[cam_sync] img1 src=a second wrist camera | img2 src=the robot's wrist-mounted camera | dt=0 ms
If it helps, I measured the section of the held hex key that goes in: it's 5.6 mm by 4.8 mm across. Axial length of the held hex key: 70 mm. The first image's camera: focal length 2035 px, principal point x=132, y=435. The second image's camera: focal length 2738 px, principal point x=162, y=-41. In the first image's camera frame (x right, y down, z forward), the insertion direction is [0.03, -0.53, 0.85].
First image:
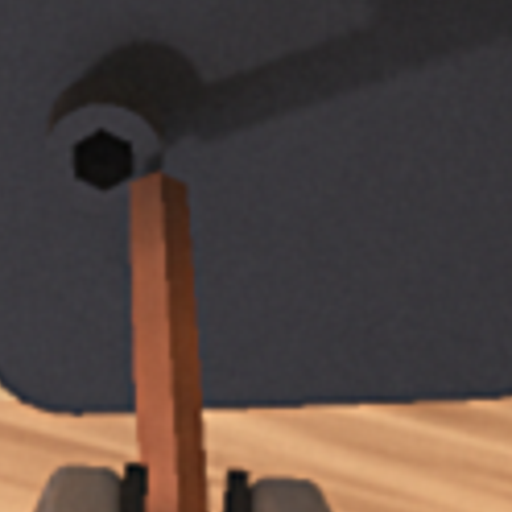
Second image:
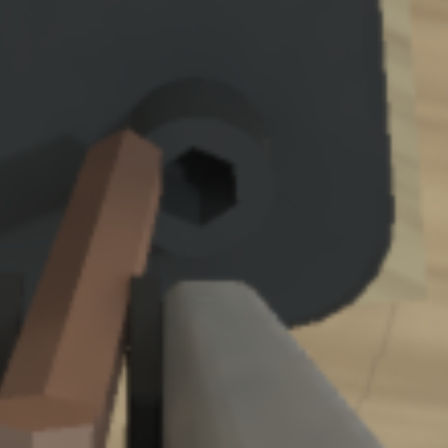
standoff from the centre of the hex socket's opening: 2 mm
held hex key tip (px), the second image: x=125, y=168
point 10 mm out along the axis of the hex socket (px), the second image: x=201, y=253

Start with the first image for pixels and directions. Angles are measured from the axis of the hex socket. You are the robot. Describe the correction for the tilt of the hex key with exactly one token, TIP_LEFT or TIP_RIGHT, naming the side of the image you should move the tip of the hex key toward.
TIP_RIGHT
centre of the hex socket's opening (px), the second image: x=197, y=187
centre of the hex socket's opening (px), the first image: x=103, y=160

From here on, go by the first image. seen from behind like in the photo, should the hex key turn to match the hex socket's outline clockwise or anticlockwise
anticlockwise

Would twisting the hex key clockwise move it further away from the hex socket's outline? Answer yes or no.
Yes
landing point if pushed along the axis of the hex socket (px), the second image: x=125, y=158
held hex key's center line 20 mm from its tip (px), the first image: x=166, y=353

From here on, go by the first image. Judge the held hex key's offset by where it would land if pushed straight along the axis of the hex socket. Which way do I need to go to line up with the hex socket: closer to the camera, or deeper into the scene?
Closer to the camera.

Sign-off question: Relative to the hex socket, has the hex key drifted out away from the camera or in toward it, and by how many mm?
Out away from the camera, 2 mm
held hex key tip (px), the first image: x=158, y=193
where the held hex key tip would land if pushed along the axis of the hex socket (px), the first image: x=158, y=185
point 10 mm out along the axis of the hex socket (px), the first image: x=98, y=211

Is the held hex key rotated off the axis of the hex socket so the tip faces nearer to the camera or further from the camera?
nearer

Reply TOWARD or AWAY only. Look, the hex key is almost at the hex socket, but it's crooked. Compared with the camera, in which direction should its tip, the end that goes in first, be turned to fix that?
AWAY
